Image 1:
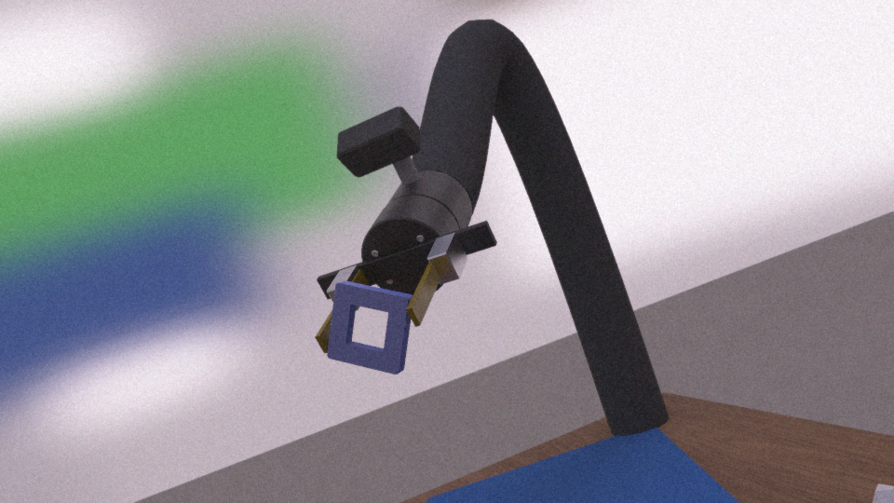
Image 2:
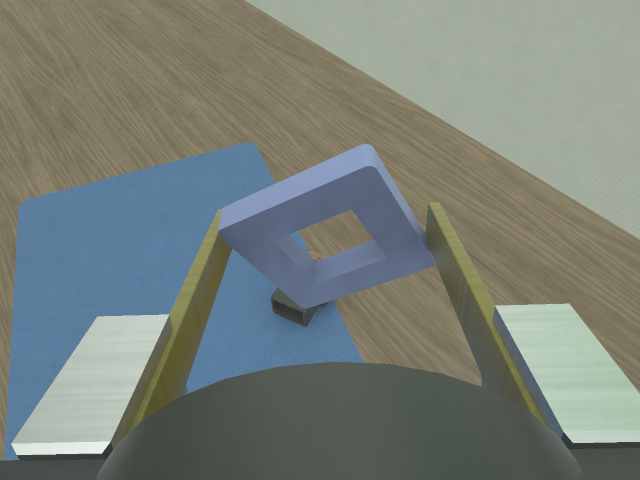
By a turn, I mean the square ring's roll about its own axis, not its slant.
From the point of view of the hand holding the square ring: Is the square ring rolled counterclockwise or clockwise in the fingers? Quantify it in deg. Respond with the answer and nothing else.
27° counterclockwise
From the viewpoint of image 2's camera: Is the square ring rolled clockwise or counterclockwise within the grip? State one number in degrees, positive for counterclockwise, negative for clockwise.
27
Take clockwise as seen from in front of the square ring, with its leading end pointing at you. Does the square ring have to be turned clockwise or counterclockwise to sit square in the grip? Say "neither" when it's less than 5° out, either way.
Counterclockwise
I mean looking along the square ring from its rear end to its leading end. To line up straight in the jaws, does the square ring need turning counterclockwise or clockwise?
Clockwise
